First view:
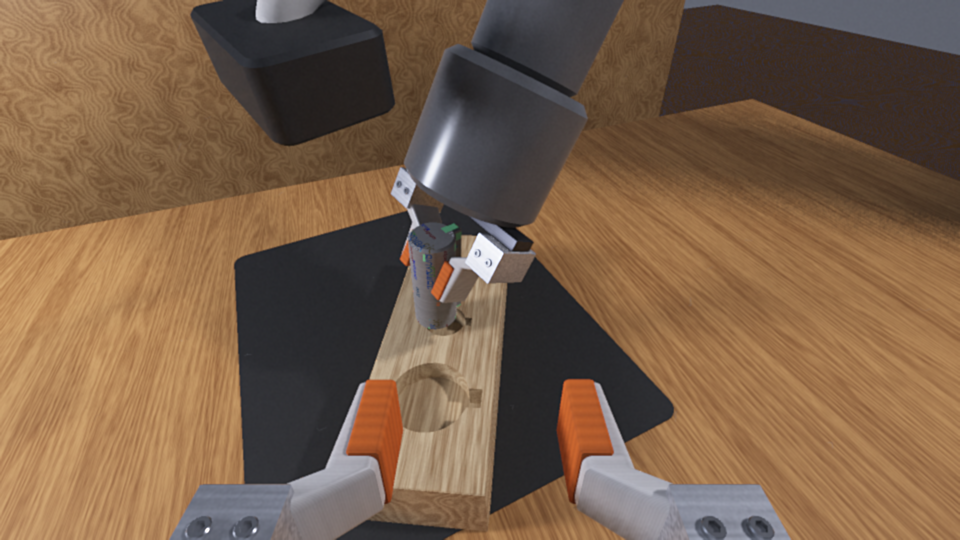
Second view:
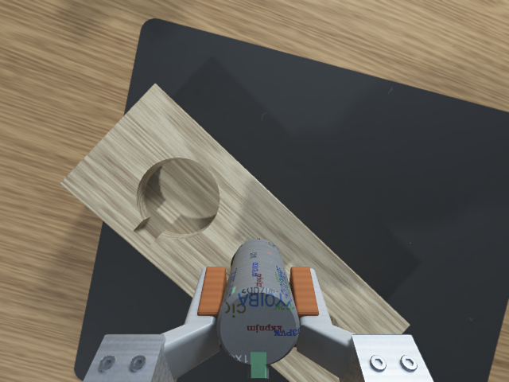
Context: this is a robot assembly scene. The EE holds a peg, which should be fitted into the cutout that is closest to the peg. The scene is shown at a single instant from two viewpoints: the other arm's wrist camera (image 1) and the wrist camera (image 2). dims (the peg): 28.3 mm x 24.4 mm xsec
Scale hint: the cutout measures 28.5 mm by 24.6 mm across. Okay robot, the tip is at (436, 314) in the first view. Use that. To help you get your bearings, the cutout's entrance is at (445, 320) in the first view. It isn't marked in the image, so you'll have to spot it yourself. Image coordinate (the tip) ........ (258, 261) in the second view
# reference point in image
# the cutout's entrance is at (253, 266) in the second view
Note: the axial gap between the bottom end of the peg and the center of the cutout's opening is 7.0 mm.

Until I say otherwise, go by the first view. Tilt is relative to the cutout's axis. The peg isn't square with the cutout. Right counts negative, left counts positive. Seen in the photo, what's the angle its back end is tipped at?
-4°
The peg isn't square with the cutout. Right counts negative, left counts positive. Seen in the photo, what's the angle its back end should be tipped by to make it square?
4°
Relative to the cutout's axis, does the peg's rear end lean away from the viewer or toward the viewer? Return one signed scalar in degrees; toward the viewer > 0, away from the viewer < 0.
4
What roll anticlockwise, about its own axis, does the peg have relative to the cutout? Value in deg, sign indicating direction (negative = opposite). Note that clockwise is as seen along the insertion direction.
43
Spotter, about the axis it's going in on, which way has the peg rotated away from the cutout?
Counterclockwise
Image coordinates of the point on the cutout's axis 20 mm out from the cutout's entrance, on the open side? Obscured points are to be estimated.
(442, 297)
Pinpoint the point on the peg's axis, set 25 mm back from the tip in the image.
(434, 285)
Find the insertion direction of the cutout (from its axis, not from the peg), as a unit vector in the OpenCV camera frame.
[0.04, 0.76, 0.65]
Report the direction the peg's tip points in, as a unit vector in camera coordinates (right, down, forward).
[-0.04, 0.73, 0.68]
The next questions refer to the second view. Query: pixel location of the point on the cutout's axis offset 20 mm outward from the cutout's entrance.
(256, 279)
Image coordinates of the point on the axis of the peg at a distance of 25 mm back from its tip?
(258, 280)
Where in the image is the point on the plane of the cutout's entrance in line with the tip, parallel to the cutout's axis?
(256, 257)
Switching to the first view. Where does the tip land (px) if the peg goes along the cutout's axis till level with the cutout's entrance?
(437, 322)
